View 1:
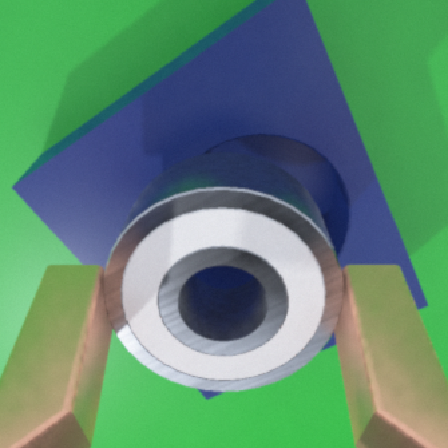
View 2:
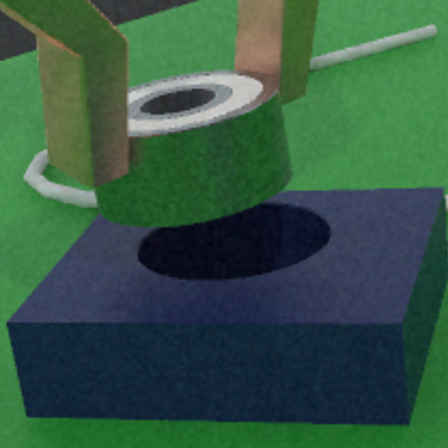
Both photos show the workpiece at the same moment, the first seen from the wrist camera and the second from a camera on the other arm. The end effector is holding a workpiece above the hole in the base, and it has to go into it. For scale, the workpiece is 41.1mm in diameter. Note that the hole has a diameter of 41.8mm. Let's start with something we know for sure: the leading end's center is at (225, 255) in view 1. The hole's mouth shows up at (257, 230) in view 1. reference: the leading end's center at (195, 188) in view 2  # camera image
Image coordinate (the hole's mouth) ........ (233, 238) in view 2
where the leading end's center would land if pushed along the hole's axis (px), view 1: (224, 225)
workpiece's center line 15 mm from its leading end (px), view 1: (223, 294)

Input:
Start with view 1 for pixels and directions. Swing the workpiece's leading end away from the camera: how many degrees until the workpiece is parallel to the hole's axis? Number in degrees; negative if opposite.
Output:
-2.9
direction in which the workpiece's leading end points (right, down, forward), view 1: [0.02, -0.58, 0.81]

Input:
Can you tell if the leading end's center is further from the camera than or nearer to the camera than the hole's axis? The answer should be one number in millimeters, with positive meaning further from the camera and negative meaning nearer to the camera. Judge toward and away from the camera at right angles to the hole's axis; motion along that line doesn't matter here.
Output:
-2.2

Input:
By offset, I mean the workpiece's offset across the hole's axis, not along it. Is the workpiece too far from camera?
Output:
No
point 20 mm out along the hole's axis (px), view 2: (222, 149)
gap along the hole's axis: 13.9 mm
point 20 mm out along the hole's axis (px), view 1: (264, 277)

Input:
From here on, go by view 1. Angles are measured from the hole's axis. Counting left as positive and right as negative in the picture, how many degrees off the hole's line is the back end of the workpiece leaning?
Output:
1.6°

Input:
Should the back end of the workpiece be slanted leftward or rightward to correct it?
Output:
It should be slanted rightward.
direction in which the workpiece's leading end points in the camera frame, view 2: [0.18, 0.88, 0.45]

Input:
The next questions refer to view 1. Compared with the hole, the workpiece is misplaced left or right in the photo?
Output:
Left

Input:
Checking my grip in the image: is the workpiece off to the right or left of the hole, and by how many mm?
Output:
Left, 7.5 mm
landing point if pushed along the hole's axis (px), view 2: (203, 250)
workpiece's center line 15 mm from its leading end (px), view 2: (181, 118)
